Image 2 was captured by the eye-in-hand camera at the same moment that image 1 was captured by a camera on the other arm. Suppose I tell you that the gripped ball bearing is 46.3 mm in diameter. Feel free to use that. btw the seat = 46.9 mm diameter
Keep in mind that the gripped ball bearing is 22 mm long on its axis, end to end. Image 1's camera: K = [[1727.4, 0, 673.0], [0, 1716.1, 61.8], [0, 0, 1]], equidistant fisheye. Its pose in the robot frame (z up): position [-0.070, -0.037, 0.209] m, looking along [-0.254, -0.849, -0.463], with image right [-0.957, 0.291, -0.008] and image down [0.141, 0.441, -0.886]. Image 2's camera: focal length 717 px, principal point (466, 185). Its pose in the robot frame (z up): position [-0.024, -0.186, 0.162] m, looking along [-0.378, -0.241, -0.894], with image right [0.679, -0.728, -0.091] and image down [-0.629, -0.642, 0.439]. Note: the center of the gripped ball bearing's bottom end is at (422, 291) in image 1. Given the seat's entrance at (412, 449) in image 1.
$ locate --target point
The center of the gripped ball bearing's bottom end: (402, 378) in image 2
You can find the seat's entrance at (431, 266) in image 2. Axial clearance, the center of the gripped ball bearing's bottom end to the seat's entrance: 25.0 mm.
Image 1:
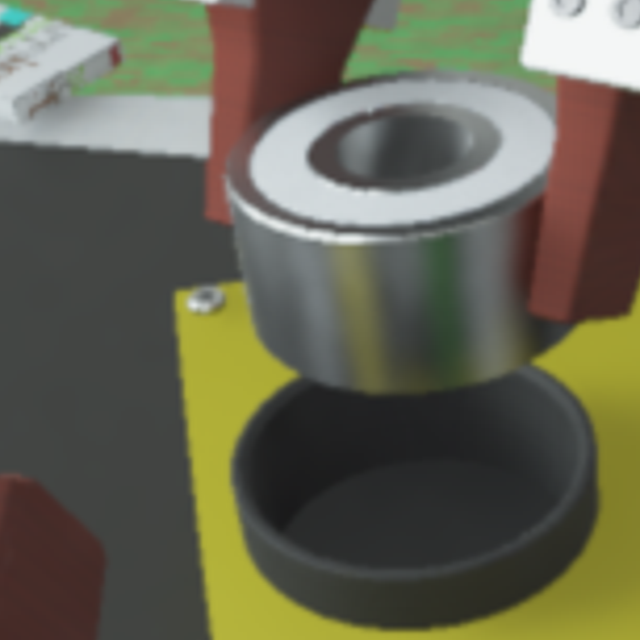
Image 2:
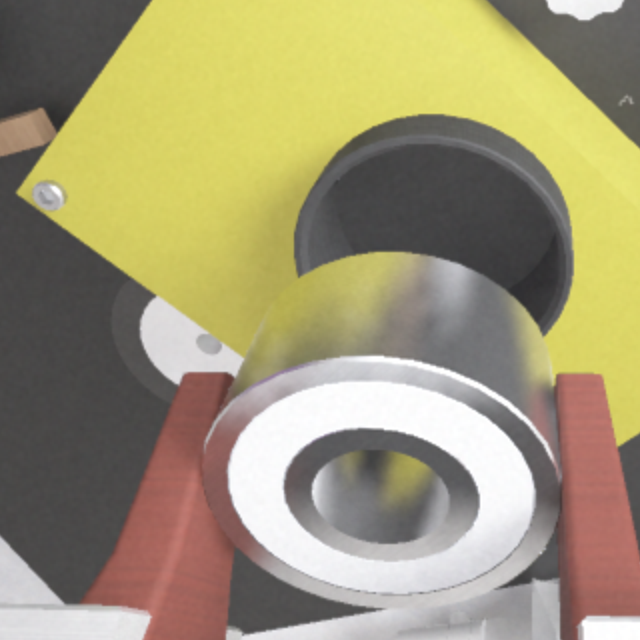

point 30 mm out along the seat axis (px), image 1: (390, 274)
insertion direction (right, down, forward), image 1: [0.01, 0.89, 0.46]
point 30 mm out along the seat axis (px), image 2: (403, 378)
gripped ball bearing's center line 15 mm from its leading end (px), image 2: (388, 454)
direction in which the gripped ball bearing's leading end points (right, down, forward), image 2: [0.04, -0.46, 0.89]
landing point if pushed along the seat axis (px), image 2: (425, 286)
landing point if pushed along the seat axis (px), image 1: (438, 434)
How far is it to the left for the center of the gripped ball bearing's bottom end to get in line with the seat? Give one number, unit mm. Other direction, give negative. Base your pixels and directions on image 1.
3.9
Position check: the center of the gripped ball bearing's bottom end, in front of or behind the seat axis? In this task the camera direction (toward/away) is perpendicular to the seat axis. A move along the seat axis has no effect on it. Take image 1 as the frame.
behind
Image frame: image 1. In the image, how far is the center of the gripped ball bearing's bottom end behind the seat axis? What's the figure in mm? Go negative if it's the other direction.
2.5
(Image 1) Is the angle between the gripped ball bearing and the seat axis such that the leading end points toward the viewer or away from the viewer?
toward
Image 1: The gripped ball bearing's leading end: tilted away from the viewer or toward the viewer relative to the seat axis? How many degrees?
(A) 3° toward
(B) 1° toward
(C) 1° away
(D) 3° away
A
